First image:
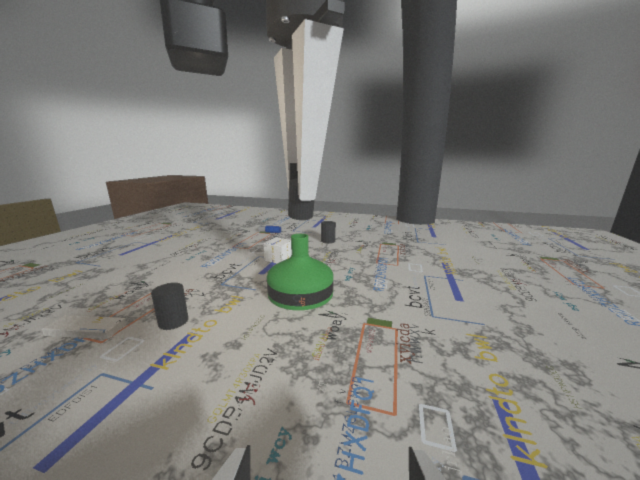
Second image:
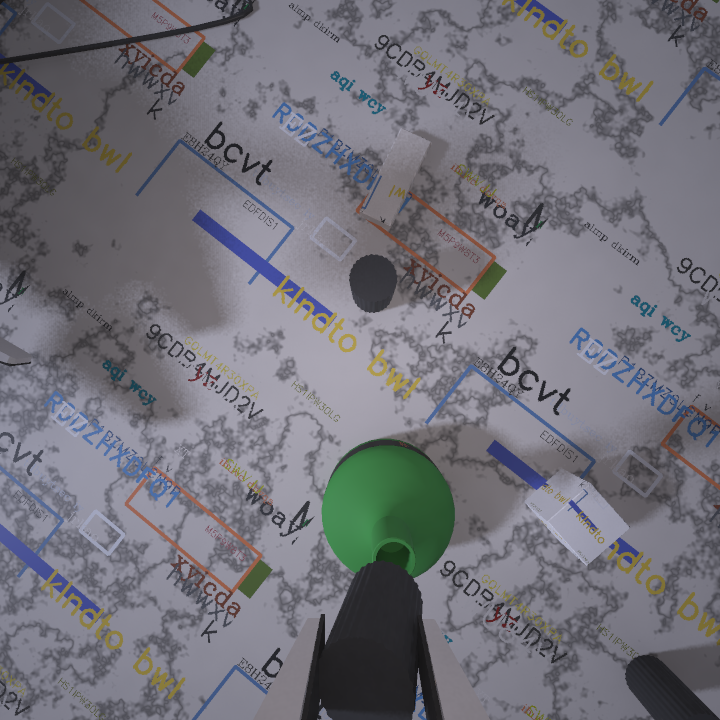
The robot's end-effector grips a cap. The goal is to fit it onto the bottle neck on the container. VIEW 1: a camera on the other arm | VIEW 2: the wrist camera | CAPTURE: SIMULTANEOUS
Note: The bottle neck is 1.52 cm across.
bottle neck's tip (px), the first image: (299, 235)
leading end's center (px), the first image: (300, 215)
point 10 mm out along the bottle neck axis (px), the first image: (299, 224)
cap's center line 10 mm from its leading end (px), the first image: (301, 203)
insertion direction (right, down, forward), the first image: [-0.01, 0.95, 0.31]
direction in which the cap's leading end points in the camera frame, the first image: [-0.09, 0.87, 0.49]
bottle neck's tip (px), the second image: (394, 560)
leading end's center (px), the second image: (385, 598)
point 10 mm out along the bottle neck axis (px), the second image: (396, 578)
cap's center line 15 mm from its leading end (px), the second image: (375, 639)
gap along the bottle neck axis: 19 mm
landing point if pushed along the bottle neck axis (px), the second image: (382, 559)
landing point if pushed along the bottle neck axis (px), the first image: (300, 237)

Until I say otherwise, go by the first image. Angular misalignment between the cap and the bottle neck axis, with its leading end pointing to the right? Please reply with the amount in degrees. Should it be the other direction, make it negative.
-4

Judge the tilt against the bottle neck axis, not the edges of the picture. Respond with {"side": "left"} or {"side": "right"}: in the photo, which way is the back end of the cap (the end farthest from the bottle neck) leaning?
{"side": "right"}

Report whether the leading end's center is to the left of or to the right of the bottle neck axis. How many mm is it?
1 mm right

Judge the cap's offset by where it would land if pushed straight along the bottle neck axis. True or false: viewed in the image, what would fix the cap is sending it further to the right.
False

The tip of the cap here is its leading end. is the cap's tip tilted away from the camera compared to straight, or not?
yes

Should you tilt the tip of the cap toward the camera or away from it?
toward

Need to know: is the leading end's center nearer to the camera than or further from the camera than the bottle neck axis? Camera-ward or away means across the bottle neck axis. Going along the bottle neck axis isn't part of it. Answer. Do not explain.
nearer

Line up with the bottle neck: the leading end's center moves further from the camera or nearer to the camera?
further

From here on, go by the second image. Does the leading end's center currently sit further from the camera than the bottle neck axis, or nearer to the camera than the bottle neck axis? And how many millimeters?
0 mm
